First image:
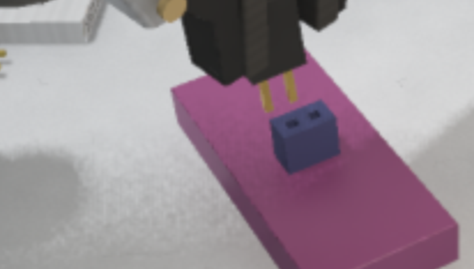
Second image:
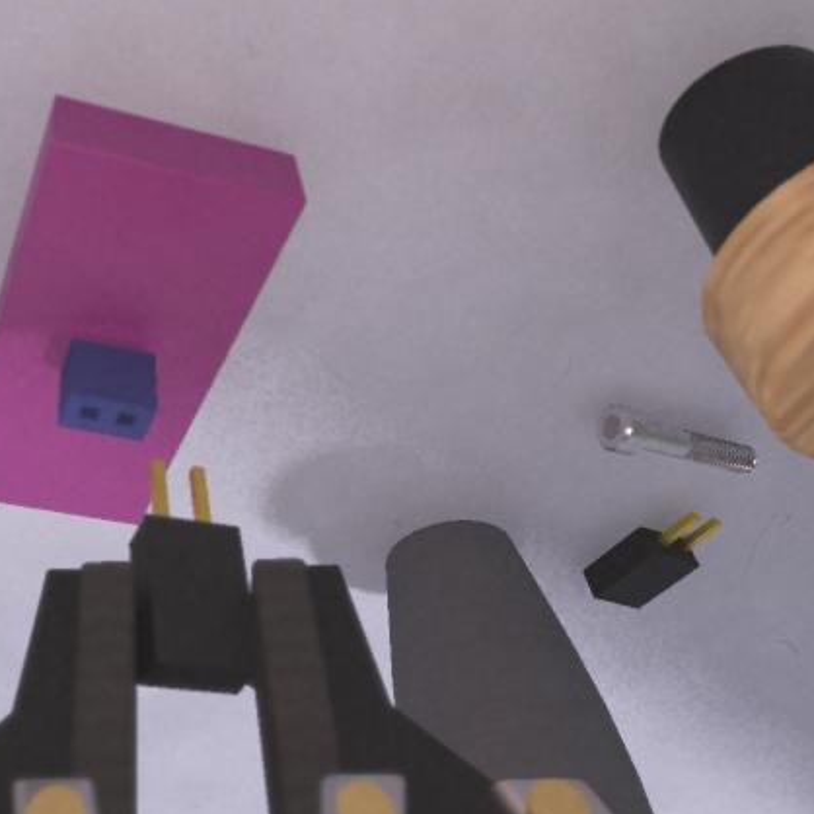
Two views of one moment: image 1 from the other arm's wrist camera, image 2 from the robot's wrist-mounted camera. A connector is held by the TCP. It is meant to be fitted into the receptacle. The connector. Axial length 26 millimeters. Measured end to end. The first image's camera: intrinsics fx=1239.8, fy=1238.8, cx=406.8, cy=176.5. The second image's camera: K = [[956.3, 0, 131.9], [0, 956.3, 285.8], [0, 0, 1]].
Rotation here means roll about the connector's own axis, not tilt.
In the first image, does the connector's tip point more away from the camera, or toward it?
Away
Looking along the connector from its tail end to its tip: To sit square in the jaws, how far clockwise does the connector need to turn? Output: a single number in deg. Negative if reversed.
-19
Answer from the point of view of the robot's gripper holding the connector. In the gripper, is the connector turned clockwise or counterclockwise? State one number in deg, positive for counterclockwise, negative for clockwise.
-19
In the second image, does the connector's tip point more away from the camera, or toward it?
Away
